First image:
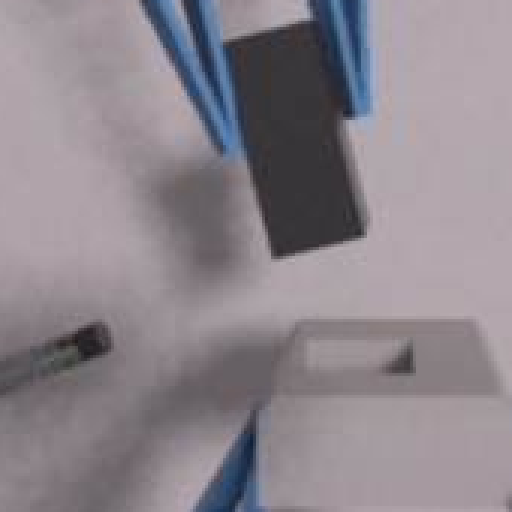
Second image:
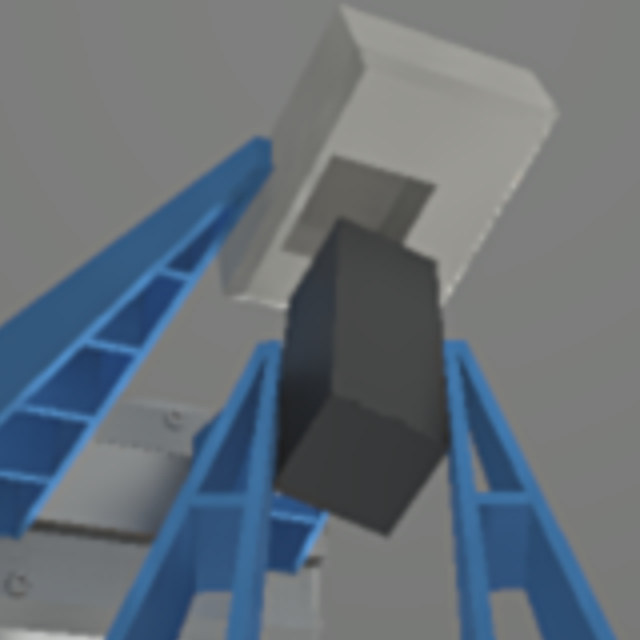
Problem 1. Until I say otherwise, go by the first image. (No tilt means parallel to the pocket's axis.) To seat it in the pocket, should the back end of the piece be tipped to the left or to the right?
right
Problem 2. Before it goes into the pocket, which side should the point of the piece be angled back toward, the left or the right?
It should be angled back toward the left.
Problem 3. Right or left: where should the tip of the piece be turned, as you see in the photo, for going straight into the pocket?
left
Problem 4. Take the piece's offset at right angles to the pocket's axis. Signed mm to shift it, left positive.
-5.5 mm
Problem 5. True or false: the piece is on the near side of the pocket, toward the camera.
False
